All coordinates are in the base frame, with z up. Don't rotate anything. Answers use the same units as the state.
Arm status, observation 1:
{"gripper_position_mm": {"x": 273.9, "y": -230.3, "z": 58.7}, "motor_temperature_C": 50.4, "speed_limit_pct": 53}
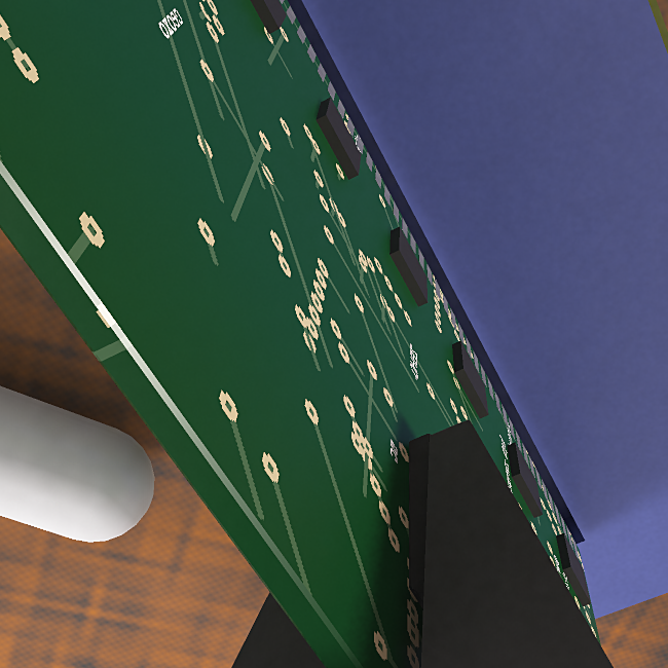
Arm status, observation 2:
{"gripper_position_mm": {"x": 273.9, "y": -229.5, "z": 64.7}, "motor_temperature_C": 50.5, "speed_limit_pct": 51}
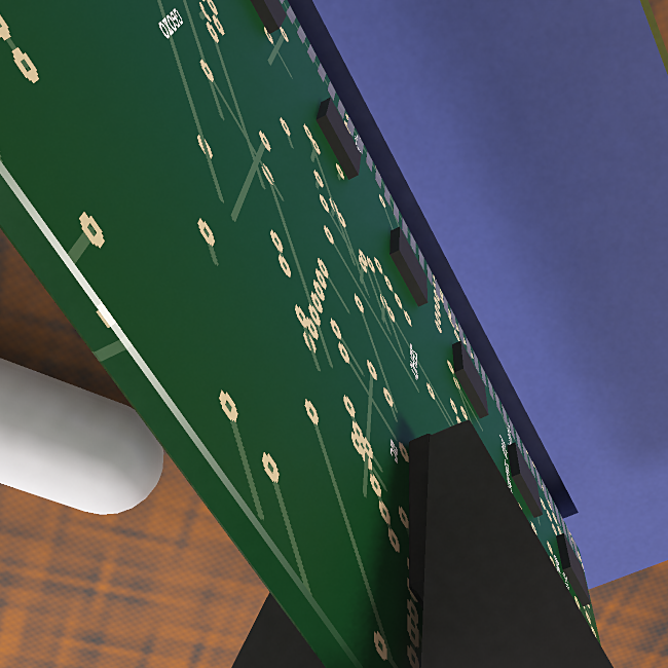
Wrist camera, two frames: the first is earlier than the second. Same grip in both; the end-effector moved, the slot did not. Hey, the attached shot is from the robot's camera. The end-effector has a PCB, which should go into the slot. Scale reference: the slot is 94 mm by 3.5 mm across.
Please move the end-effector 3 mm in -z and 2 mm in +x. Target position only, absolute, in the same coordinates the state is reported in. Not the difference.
{"x": 275.9, "y": -229.5, "z": 61.7}
